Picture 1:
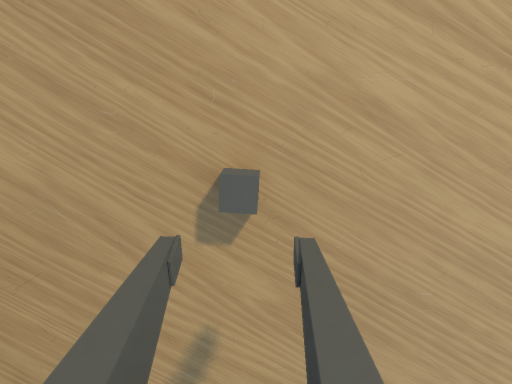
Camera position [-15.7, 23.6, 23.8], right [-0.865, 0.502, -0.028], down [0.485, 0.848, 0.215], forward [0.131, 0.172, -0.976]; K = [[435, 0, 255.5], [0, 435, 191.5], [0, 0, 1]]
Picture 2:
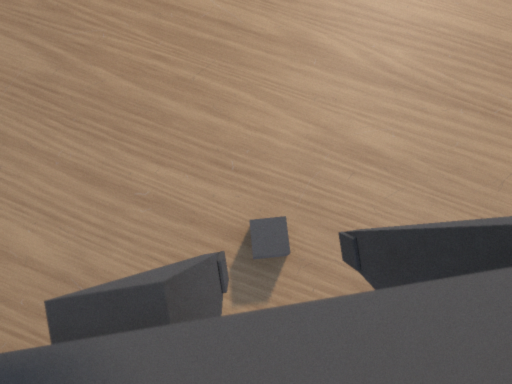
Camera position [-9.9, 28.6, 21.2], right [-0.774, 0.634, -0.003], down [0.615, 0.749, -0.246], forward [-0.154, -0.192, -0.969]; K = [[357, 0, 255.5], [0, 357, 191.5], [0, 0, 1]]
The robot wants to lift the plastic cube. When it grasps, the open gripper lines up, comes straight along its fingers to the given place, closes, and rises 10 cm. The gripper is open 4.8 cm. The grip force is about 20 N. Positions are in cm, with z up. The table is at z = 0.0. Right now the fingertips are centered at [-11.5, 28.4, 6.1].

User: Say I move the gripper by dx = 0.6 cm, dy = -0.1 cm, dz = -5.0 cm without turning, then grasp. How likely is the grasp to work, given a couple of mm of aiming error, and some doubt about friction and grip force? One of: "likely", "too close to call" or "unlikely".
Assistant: too close to call

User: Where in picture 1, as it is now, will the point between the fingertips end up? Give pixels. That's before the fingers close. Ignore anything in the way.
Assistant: [233, 219]

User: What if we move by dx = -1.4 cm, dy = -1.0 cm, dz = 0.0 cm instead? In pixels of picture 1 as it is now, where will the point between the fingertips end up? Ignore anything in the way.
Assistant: [253, 212]

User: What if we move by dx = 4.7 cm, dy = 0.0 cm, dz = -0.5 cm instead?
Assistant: [150, 291]

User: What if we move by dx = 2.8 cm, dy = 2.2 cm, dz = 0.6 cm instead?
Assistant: [206, 324]

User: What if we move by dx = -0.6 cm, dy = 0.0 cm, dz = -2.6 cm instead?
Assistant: [251, 223]

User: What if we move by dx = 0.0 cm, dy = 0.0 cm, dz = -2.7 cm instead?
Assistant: [241, 228]

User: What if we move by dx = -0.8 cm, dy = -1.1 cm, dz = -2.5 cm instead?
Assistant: [244, 203]

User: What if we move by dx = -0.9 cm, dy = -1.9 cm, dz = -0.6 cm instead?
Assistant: [233, 196]
